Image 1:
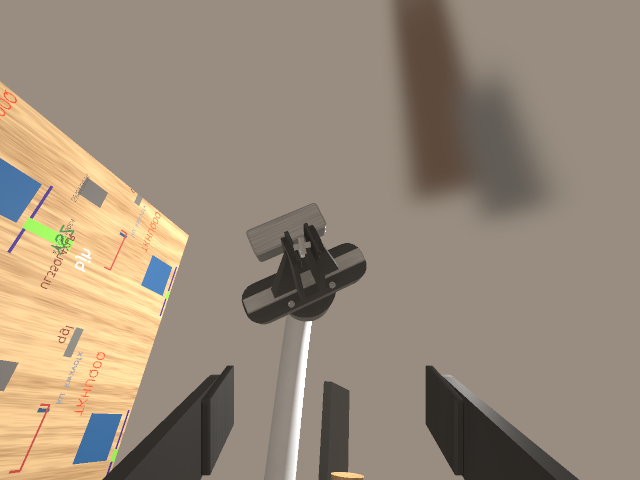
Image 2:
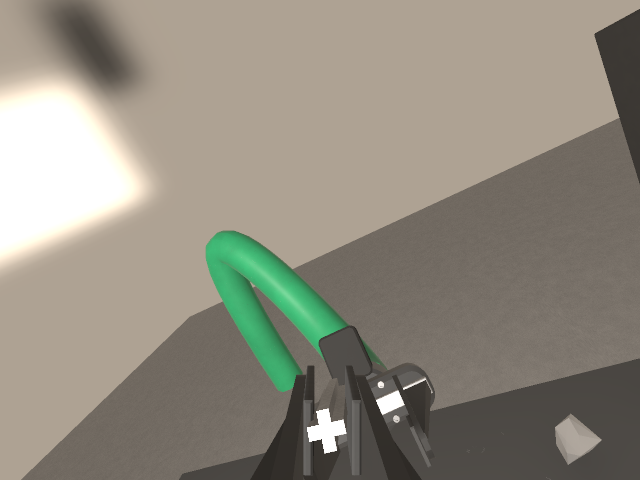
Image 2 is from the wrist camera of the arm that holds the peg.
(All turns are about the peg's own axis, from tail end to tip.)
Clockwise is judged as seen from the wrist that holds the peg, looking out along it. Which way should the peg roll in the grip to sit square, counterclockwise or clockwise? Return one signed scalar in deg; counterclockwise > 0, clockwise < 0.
-13
